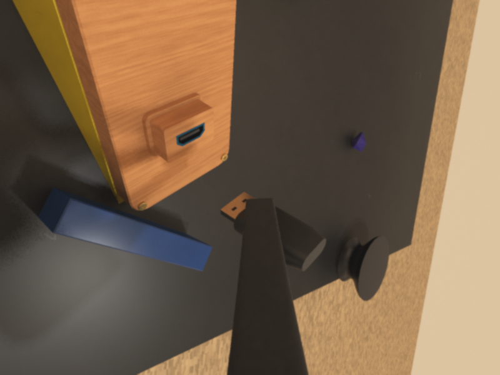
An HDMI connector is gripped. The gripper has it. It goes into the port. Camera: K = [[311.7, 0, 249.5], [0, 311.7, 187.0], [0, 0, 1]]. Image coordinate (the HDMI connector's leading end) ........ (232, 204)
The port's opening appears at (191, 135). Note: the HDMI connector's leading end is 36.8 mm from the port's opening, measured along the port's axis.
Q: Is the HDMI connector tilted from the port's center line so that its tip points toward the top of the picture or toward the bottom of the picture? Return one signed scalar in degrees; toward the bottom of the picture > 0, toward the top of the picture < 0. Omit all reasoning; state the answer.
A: 6
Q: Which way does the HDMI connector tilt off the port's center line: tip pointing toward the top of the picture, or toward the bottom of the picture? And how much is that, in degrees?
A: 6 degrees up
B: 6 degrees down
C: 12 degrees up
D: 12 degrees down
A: B
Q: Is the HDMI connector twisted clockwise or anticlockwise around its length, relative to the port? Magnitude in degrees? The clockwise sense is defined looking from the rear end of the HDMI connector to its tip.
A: anticlockwise, 2 degrees
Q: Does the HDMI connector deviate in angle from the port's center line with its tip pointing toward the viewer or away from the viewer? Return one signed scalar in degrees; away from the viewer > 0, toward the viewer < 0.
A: 8
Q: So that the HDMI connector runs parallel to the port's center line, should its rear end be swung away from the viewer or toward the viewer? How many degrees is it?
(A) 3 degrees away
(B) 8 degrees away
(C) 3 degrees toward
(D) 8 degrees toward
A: B
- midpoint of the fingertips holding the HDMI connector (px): (260, 216)
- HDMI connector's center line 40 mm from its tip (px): (313, 253)
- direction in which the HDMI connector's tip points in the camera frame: [-0.74, -0.41, 0.54]
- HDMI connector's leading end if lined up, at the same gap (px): (249, 176)
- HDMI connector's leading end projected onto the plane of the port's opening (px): (177, 160)
